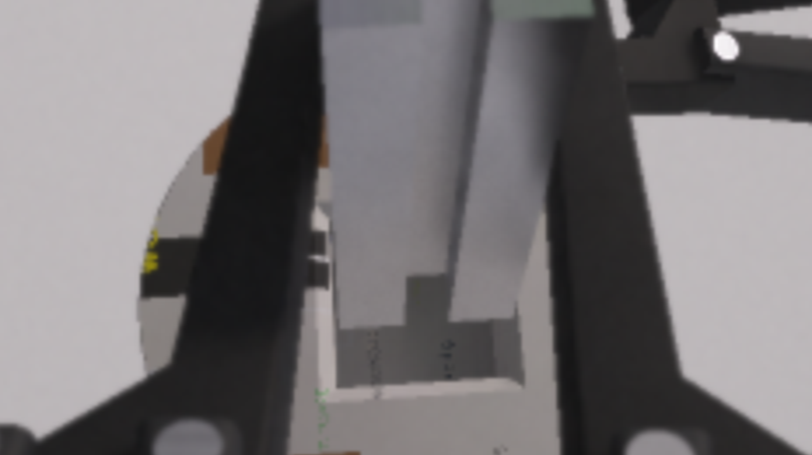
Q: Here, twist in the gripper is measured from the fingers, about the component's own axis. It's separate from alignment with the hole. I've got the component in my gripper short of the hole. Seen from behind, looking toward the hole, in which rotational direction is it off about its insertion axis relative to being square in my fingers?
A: Counter-clockwise
